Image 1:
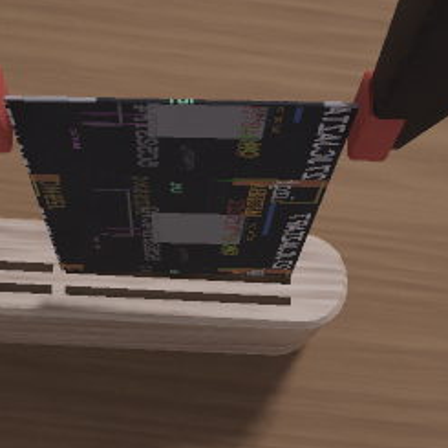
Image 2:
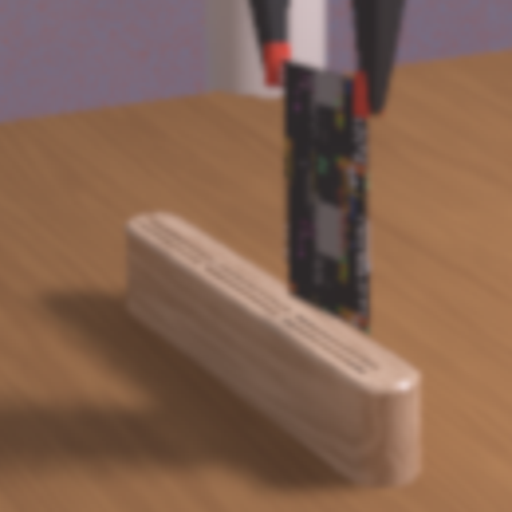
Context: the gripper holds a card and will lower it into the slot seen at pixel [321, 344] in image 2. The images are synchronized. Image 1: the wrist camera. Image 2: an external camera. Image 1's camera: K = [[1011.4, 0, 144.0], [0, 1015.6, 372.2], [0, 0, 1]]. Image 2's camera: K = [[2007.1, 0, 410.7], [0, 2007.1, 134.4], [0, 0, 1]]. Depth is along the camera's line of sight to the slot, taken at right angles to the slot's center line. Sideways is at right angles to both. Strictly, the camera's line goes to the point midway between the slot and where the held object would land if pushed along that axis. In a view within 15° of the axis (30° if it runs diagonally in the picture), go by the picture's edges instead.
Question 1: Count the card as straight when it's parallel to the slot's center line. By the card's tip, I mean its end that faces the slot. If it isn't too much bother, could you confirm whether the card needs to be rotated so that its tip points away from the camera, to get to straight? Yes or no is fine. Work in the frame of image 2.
Yes

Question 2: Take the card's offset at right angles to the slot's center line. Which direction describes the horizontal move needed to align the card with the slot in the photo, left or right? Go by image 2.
Left

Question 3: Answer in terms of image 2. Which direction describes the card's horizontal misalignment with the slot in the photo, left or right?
Right

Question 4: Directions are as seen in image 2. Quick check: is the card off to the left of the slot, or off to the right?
It's off to the right.

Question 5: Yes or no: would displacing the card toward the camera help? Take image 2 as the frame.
Yes
